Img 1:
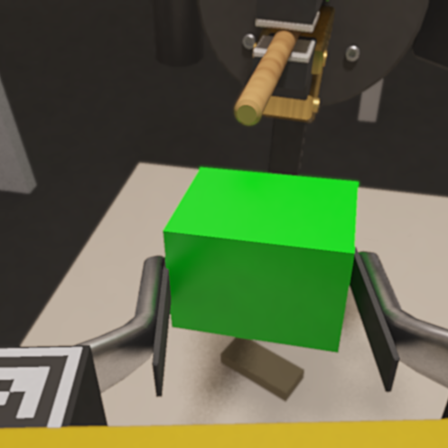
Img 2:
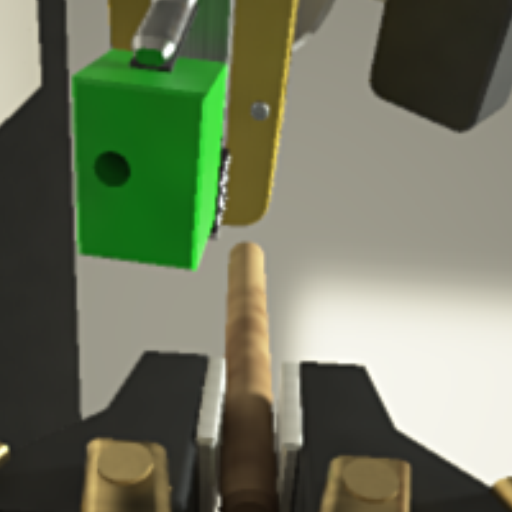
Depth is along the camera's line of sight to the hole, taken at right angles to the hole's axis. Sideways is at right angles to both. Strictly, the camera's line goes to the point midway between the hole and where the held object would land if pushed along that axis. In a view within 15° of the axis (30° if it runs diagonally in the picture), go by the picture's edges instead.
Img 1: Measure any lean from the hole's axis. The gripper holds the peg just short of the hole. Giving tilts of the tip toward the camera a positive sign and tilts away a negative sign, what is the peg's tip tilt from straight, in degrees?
-6°
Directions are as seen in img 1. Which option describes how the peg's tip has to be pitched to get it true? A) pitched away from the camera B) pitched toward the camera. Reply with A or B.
B
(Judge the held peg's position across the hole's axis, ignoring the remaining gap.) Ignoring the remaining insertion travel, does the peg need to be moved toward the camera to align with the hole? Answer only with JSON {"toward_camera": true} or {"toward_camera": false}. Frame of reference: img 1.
{"toward_camera": false}
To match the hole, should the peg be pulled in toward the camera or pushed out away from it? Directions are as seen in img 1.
Pushed out
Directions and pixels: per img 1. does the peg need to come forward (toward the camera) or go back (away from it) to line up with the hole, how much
back, 21.7 mm
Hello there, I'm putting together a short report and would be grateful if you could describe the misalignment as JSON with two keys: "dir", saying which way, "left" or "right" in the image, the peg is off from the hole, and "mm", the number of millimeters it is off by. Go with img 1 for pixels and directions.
{"dir": "left", "mm": 16.3}
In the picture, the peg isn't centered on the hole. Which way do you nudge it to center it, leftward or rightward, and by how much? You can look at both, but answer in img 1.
Rightward, 16.3 mm
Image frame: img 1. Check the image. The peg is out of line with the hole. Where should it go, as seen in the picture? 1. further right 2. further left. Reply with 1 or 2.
1
